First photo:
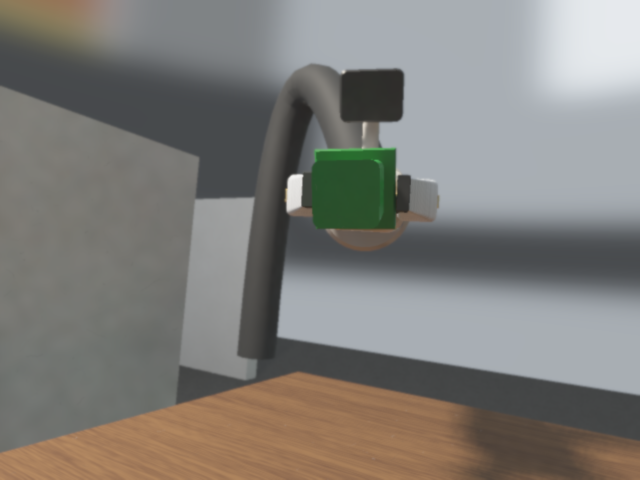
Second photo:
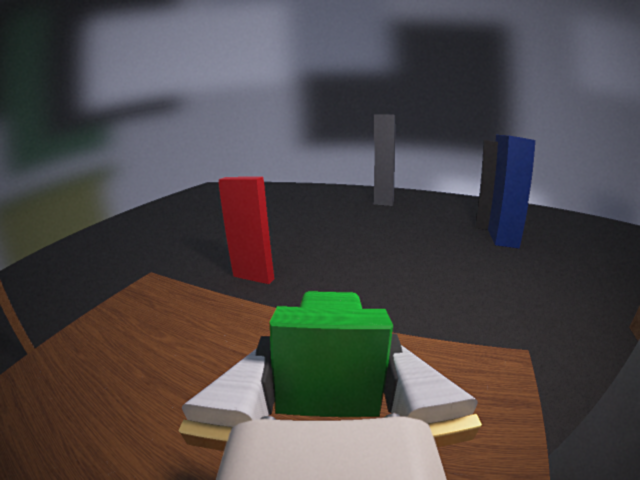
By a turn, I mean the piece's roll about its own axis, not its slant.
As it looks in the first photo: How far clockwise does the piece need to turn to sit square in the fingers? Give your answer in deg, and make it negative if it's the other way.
2.6
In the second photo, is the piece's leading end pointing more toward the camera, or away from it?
Away
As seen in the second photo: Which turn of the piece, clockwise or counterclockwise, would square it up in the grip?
Counterclockwise
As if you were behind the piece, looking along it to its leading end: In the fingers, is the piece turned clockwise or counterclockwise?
Clockwise
